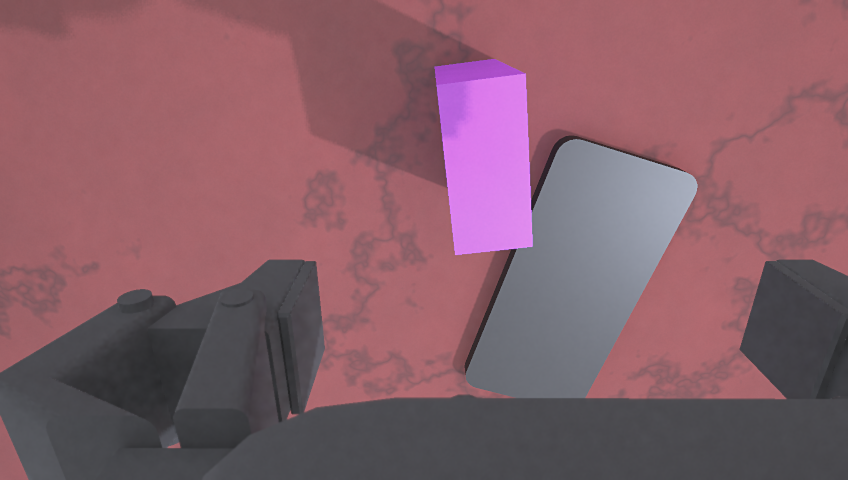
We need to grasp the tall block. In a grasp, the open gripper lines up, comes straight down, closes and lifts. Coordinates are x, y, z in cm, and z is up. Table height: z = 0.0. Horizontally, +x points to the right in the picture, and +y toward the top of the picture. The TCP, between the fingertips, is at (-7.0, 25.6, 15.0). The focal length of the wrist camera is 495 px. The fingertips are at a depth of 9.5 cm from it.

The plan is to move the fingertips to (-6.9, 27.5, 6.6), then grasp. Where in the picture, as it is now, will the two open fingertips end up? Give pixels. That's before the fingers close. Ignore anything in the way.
(372, 124) and (619, 123)

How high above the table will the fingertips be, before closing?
6.6 cm

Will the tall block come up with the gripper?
Yes
